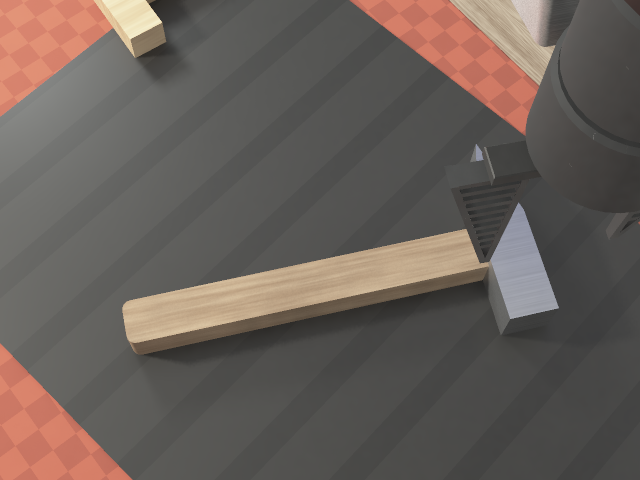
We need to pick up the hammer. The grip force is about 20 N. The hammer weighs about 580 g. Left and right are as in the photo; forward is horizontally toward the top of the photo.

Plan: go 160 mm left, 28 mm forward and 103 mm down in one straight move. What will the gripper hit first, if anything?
Nothing
